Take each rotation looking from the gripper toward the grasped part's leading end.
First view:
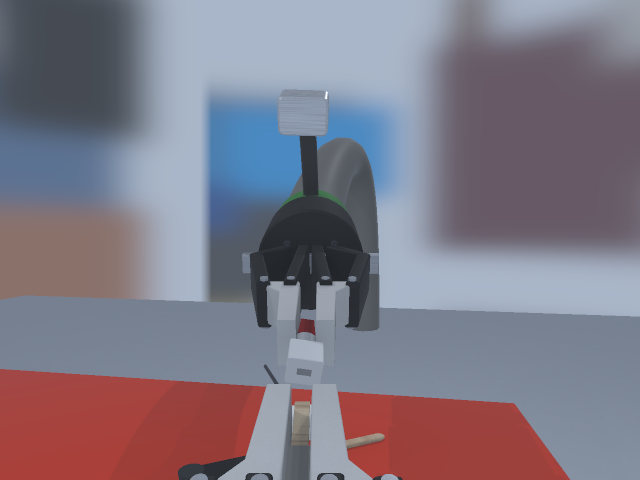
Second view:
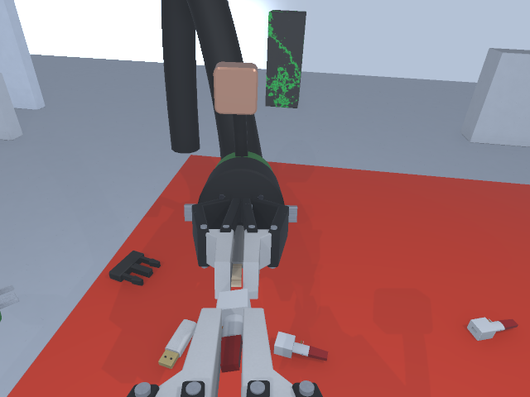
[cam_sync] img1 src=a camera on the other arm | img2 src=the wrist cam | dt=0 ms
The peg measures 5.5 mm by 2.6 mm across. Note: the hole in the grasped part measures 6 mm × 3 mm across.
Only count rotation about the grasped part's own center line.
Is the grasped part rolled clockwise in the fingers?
no

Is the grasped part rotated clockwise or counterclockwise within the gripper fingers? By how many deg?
counterclockwise, 9°
